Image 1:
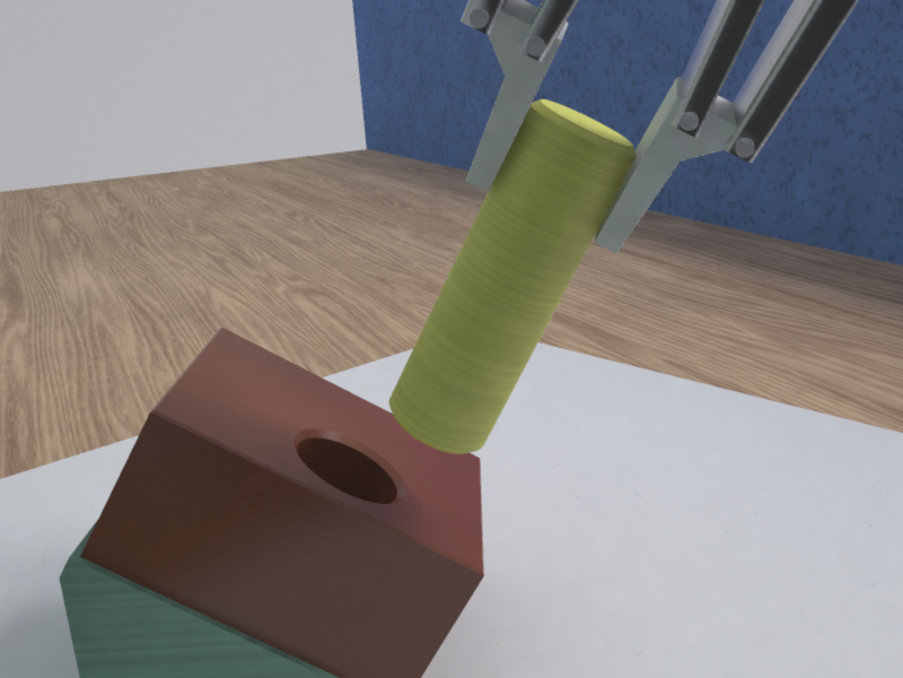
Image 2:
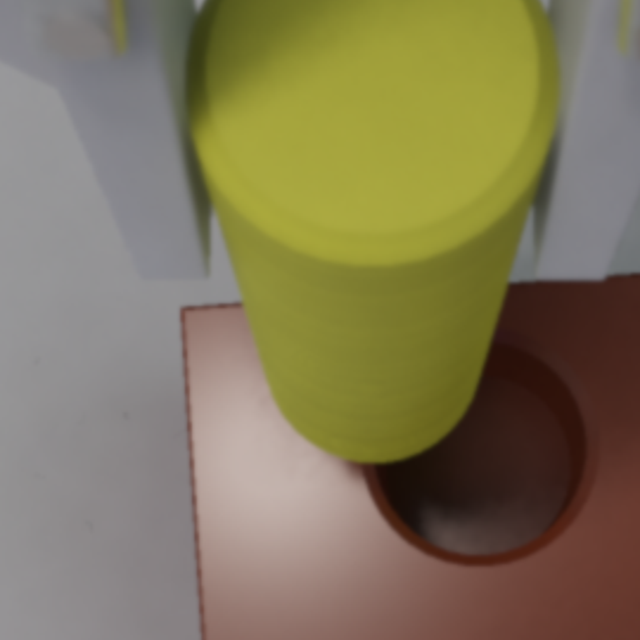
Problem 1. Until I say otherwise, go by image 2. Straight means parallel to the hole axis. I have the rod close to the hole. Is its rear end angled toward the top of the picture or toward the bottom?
Top

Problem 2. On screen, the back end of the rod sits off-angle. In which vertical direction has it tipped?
Up

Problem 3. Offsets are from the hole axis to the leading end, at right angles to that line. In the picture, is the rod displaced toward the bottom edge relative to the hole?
No

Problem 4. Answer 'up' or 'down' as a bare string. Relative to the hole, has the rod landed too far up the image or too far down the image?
up

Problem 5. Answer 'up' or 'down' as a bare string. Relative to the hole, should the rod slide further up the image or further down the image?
down

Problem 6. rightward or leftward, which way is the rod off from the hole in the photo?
leftward

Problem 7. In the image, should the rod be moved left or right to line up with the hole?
Right

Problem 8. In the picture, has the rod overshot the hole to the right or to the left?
It has overshot to the left.

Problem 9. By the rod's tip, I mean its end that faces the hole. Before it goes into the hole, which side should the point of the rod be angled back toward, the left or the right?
It should be angled back toward the right.
